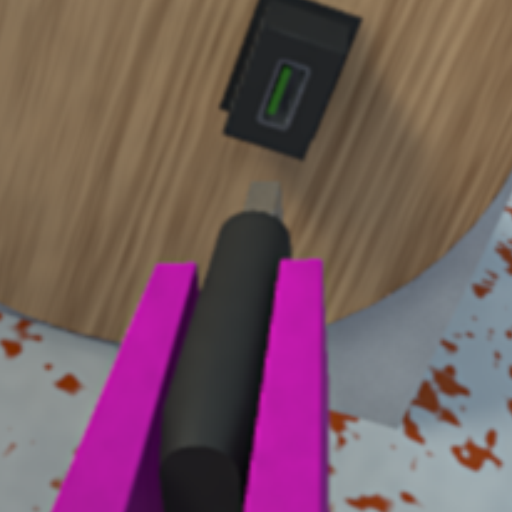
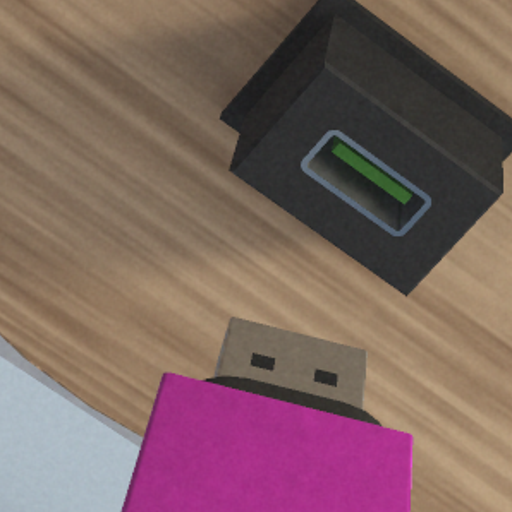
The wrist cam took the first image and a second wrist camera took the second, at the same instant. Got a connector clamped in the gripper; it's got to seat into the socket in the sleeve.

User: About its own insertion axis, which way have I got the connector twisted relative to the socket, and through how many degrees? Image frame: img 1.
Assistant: Counterclockwise, through 22 degrees.
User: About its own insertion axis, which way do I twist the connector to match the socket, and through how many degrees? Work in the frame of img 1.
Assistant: Clockwise, through 22 degrees.
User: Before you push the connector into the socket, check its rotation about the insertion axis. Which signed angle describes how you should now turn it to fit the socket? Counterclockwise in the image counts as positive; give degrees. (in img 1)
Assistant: -22°
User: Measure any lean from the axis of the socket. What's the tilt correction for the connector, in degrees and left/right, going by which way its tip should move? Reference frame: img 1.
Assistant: 2° left
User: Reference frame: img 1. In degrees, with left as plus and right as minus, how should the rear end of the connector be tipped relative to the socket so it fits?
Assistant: -2°
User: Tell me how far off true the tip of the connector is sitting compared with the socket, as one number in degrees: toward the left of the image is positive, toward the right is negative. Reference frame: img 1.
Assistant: -2°
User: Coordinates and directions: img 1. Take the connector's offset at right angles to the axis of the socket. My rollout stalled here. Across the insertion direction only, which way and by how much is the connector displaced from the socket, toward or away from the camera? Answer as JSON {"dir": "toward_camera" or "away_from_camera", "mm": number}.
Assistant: {"dir": "away_from_camera", "mm": 4.1}
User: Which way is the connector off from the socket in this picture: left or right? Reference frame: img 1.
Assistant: right
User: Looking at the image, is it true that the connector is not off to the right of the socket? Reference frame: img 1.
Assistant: No
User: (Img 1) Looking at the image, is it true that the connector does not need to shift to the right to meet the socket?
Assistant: Yes
